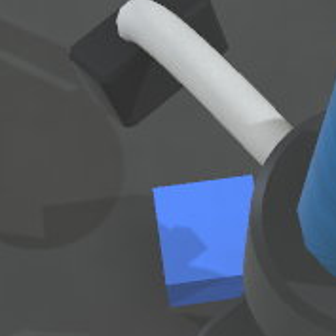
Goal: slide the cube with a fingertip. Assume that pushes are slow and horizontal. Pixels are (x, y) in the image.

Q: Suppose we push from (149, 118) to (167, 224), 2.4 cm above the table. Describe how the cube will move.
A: It slides, and turns counterclockwise by about 30° (seen from above).
